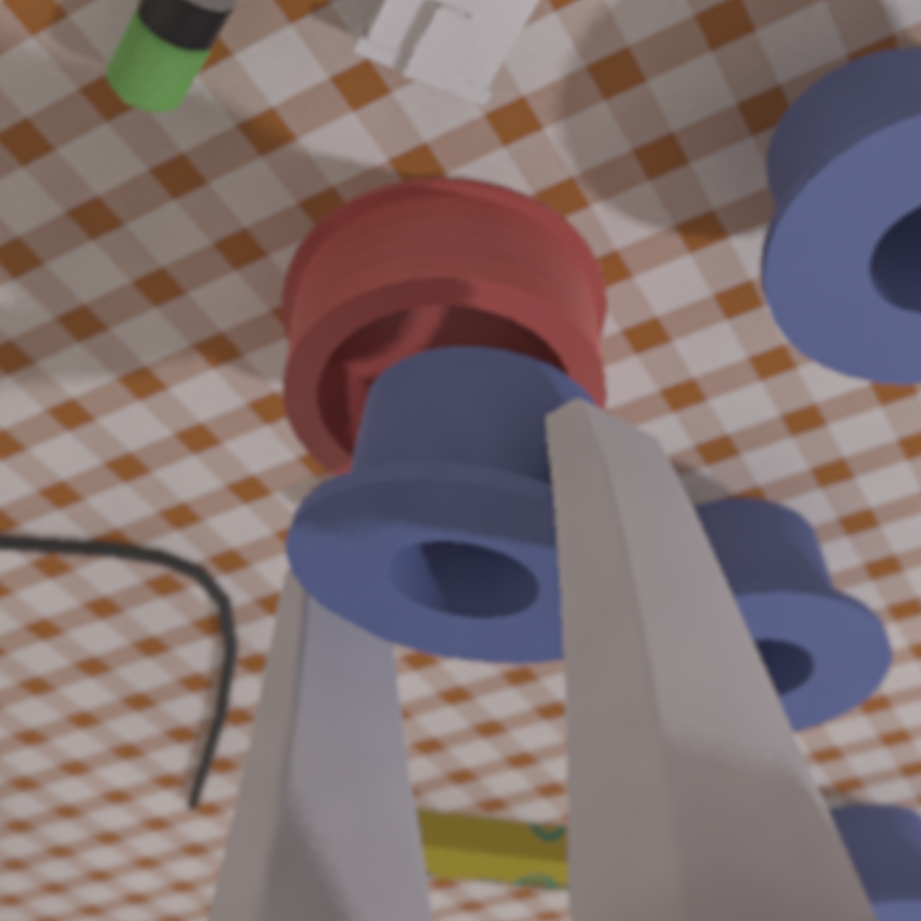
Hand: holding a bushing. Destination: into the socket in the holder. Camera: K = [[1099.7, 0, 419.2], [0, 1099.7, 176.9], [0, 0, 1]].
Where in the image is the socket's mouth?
(444, 401)

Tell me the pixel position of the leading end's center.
(483, 423)

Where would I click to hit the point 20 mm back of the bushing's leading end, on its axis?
(463, 577)

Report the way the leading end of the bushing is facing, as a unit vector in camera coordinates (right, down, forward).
[0.15, -0.67, 0.72]

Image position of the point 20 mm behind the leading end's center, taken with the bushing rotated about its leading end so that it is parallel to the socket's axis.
(490, 565)

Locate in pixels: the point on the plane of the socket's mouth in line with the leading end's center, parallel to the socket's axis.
(482, 395)

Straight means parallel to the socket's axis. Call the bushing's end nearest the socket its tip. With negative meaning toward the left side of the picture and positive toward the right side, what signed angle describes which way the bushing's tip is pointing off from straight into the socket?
+8°

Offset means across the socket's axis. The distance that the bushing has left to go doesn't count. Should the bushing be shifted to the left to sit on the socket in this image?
Yes

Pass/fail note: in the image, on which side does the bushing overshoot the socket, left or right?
Right

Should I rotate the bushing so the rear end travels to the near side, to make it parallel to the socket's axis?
yes

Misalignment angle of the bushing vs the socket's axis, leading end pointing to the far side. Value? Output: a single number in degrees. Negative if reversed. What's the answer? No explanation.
-7
